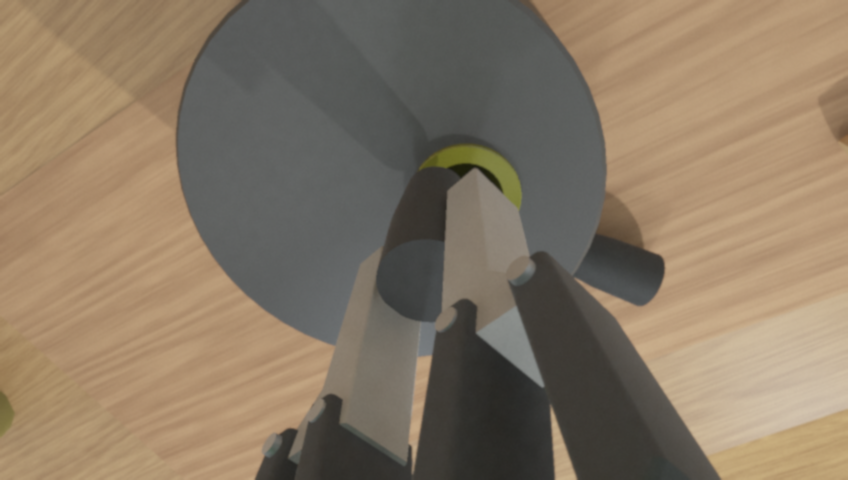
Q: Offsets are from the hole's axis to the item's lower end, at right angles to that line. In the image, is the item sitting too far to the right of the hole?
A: No
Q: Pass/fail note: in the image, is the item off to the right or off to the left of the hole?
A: Off to the left
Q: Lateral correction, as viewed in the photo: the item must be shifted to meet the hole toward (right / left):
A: Right
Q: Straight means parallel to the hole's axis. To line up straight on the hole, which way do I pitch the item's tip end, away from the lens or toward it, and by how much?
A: Away from the lens, 4°
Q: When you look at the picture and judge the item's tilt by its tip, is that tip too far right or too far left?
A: The tip is too far left.
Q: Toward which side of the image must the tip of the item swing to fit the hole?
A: Right
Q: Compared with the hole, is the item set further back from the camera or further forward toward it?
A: Further forward
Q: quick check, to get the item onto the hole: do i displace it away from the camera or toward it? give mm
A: away from the camera, 3.7 mm
